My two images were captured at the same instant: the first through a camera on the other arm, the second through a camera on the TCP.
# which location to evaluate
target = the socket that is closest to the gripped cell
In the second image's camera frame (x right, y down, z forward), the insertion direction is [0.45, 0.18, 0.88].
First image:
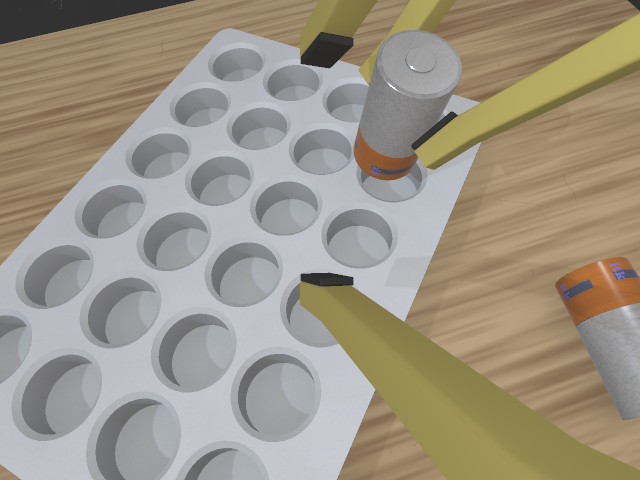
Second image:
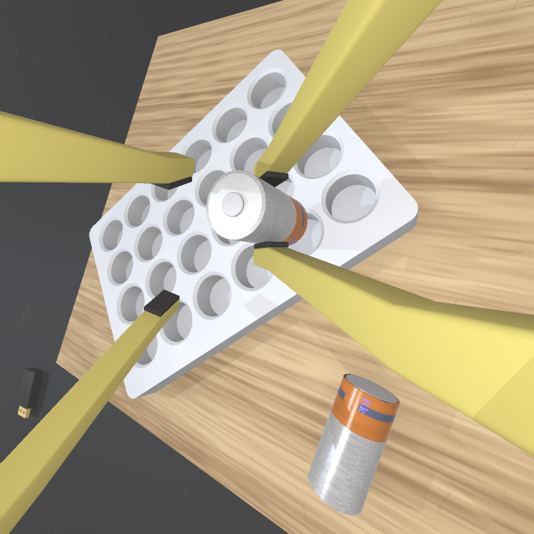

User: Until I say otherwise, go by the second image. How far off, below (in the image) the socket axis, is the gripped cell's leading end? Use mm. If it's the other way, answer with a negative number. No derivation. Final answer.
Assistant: -2.9

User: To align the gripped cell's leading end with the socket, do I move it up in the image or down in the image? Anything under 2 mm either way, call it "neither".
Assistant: Down

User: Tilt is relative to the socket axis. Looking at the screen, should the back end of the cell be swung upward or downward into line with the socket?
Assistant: upward

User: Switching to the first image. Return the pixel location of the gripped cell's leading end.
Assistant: [384, 152]

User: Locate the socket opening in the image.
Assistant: [391, 172]

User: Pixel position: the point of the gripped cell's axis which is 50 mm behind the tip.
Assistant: [419, 62]

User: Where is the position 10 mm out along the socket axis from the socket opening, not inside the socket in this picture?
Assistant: [394, 157]

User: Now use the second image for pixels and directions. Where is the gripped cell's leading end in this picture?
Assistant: [284, 222]

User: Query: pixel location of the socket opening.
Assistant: [297, 233]

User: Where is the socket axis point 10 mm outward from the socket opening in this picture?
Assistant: [291, 227]

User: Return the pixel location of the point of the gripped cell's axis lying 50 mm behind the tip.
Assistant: [233, 204]

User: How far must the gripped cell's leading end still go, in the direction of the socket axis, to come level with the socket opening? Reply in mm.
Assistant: 12.6 mm

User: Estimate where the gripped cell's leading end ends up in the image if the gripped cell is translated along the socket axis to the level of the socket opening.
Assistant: [292, 228]

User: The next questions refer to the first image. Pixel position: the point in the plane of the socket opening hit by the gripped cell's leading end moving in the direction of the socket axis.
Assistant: [382, 171]

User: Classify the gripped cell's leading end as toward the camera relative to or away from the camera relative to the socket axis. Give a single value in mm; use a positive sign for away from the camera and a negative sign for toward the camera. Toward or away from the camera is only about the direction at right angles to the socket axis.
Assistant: 0.0

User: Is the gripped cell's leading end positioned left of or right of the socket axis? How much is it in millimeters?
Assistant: Left, 4.1 mm
